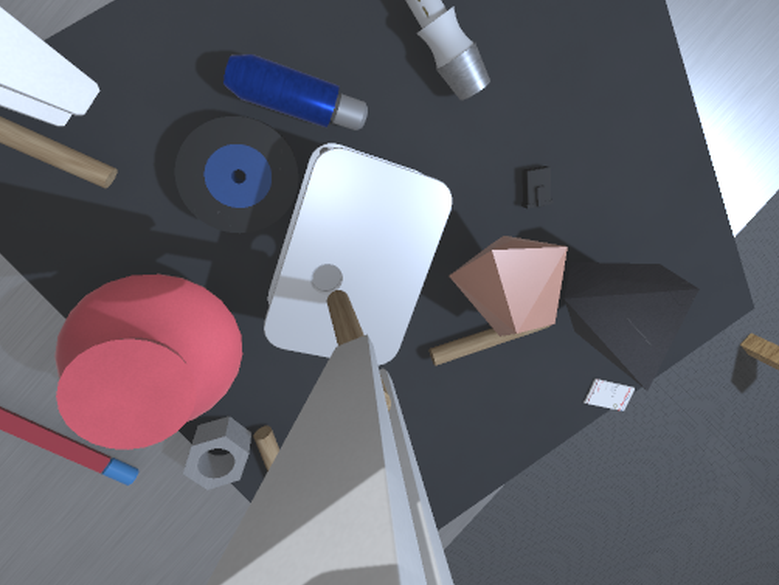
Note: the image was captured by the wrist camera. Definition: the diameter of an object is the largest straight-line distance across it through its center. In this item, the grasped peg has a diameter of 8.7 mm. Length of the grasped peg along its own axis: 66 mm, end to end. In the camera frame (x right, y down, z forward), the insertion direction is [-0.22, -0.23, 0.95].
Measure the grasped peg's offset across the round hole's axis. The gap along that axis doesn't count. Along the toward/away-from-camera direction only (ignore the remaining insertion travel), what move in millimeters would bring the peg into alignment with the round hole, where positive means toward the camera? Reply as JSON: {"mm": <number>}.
{"mm": 7.7}
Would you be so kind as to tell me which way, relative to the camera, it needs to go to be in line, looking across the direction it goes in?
Toward the camera
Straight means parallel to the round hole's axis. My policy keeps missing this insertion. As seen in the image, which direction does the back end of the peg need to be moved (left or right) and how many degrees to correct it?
Left, 1.6 degrees
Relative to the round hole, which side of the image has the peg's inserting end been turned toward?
Left
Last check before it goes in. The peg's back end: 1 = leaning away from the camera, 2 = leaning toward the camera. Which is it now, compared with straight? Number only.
2
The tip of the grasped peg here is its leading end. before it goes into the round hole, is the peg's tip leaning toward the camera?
no
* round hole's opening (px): (326, 279)
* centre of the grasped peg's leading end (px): (338, 300)
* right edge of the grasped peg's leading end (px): (348, 297)
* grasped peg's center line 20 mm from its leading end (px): (345, 322)
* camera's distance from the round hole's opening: 16.5 cm
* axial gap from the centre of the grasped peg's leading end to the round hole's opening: 5.6 mm
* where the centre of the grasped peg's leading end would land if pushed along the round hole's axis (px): (336, 294)
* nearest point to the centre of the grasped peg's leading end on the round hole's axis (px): (327, 284)
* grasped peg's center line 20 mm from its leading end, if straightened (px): (344, 325)
